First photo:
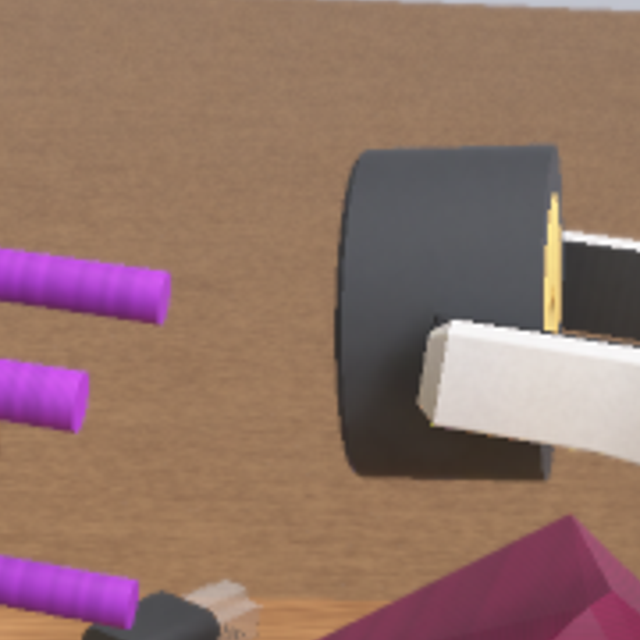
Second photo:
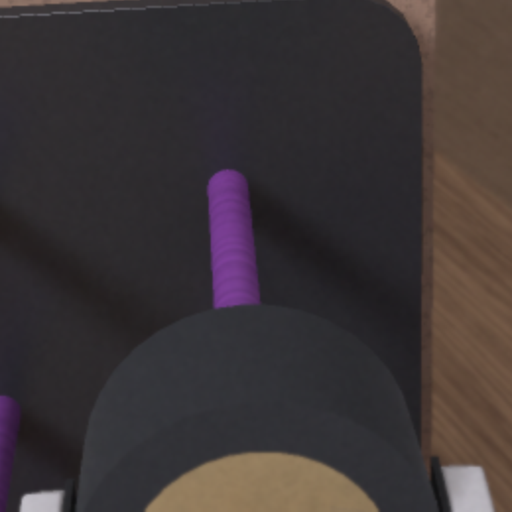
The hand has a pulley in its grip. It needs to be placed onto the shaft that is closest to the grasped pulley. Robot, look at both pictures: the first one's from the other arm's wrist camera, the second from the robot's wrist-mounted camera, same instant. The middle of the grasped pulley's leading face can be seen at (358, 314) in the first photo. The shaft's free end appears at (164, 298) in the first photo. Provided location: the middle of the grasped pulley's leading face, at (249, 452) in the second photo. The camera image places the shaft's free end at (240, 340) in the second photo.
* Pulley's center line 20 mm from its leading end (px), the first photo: (545, 314)
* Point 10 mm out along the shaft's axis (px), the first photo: (251, 311)
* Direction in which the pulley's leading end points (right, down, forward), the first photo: [-0.94, -0.03, 0.34]
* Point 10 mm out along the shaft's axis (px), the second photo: (244, 392)
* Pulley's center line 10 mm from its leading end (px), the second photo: (254, 507)
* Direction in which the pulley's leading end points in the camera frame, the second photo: [-0.05, -0.22, 0.98]
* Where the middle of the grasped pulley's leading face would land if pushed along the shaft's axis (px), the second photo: (239, 331)
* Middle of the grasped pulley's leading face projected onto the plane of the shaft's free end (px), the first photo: (165, 286)
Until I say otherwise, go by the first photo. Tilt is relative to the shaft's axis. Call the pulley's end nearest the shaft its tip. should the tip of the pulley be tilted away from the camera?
no
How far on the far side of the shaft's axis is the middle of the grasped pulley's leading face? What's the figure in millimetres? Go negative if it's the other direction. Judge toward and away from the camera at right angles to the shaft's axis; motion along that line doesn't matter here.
-0.4
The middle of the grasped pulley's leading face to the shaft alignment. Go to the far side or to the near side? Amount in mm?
Far side, 0.4 mm
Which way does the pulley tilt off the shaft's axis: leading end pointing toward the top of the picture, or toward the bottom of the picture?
Down
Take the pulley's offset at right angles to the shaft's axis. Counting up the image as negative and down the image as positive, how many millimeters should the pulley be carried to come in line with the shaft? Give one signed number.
+1.4 mm
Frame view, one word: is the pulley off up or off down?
up
